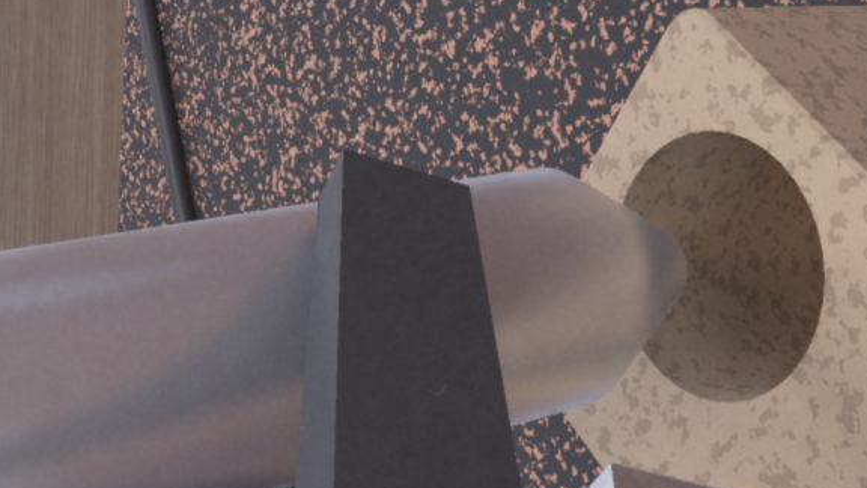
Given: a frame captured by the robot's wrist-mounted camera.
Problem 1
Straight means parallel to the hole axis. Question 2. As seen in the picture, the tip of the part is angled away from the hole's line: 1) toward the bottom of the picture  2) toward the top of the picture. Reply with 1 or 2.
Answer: 2

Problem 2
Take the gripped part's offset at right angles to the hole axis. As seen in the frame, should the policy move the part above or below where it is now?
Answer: Below

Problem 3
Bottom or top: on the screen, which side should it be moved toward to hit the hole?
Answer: bottom

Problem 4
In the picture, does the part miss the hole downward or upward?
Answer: It misses upward in the picture.

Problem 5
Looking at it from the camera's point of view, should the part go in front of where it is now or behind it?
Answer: front

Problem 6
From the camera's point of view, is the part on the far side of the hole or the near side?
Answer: The far side
